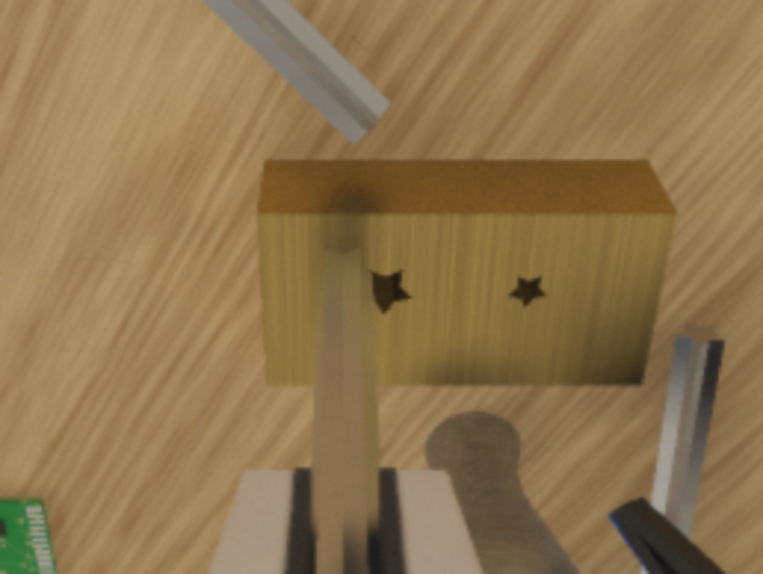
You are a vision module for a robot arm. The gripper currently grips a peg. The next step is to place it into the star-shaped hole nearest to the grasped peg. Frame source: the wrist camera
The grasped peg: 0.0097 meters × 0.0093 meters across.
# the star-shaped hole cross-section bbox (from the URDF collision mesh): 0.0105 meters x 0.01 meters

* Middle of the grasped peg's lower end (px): x=344, y=268
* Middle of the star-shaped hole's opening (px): x=384, y=290
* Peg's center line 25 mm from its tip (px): x=344, y=346
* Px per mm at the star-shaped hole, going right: 5.5
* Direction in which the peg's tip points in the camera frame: [0.00, -0.59, 0.80]
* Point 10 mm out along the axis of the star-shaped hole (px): x=386, y=320
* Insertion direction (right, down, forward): [0.00, -0.59, 0.80]
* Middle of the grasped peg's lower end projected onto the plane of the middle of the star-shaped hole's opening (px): x=344, y=267
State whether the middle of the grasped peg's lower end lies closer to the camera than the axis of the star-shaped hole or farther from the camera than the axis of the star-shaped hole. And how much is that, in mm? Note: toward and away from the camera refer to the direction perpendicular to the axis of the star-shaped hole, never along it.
5 mm closer
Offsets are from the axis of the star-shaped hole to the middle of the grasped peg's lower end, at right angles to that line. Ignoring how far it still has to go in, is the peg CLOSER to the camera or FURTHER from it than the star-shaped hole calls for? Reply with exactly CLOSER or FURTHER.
CLOSER
